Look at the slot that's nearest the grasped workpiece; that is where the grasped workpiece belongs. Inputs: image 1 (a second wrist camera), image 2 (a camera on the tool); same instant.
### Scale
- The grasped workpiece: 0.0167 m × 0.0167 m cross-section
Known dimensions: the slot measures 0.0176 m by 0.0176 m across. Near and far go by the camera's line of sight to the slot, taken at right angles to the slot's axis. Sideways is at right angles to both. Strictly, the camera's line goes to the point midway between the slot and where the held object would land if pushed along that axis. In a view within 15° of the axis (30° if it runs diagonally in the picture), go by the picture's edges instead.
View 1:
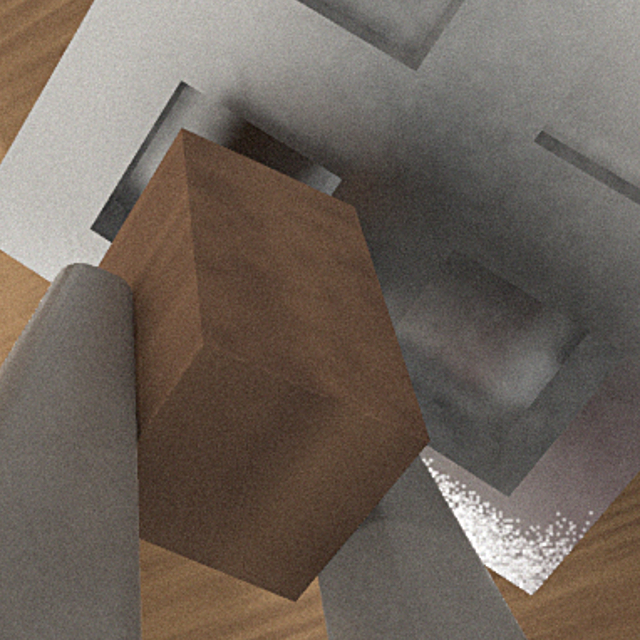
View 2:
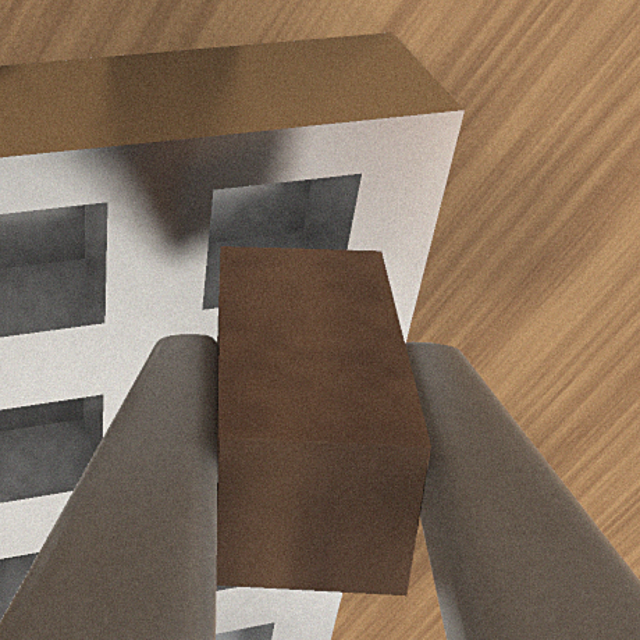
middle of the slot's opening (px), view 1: (211, 204)
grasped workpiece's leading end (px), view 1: (219, 241)
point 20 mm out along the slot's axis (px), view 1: (178, 261)
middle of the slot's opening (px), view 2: (279, 243)
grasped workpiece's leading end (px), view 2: (295, 314)
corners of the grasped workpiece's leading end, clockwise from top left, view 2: (220, 245), (381, 250), (366, 379), (216, 373)
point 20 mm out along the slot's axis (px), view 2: (345, 362)
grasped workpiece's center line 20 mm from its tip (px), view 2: (307, 435)
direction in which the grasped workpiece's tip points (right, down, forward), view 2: [0.08, -0.48, 0.87]
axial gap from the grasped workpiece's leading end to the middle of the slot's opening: 11.4 mm
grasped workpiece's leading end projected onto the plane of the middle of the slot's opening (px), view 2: (261, 250)
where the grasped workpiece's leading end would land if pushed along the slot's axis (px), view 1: (235, 210)

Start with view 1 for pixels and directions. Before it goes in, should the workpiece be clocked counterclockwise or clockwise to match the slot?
clockwise

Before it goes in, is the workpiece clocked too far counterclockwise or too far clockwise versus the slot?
counterclockwise

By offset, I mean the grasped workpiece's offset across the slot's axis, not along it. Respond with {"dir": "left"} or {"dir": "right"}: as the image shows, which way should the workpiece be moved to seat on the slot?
{"dir": "left"}

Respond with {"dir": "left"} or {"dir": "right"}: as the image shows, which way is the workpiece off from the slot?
{"dir": "right"}

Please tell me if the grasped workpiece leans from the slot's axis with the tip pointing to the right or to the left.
left

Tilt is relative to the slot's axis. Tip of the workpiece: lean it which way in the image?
Right

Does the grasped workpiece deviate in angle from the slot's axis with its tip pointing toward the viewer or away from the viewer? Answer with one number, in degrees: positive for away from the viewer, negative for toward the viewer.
-10

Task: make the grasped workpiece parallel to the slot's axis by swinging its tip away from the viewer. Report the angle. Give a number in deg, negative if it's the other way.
10

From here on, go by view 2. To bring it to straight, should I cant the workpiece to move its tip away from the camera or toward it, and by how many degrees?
Tip toward the camera, 16°

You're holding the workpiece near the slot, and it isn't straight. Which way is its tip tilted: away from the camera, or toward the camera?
away
